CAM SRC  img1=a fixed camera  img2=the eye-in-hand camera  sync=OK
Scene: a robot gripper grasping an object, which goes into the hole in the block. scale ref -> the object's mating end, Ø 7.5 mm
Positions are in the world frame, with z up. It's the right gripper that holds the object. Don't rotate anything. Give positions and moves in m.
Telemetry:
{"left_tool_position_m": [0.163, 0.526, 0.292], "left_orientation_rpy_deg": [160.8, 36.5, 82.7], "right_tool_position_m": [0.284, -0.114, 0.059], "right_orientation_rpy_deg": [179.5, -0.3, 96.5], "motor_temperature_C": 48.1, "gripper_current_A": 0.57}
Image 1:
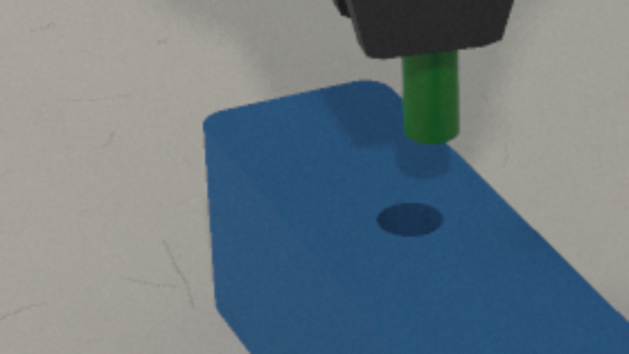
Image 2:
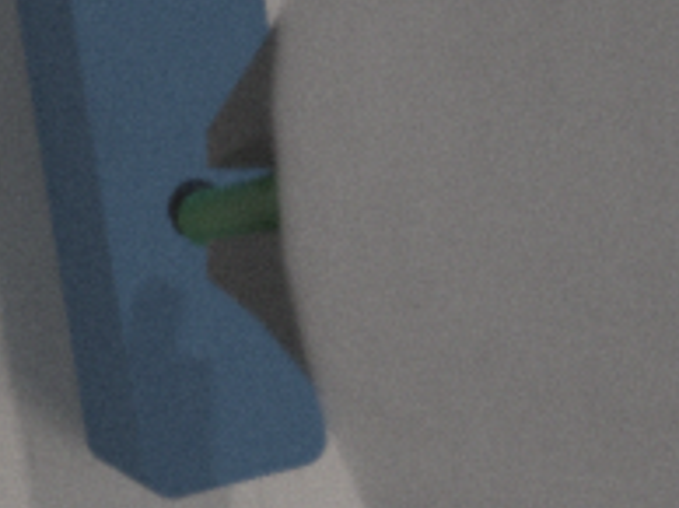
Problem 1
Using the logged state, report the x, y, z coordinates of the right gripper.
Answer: [0.284, -0.114, 0.059]

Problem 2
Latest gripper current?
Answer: 0.57 A

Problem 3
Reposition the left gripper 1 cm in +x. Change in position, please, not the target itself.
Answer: [0.010, 0.000, 0.000]
